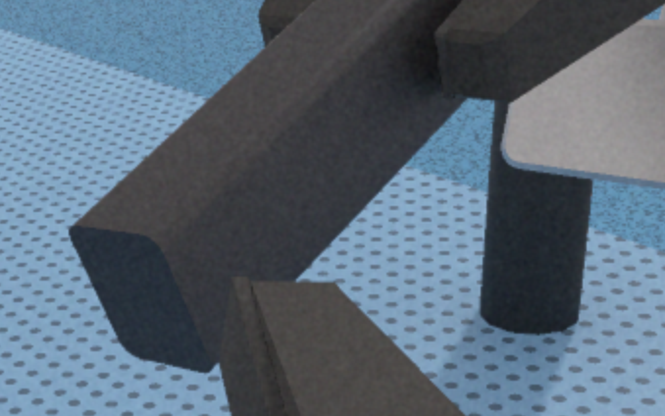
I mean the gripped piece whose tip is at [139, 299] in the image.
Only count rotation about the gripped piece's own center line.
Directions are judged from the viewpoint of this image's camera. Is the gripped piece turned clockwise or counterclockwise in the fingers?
Counterclockwise
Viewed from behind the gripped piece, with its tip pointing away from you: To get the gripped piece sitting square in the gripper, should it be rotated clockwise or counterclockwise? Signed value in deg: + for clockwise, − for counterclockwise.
-9
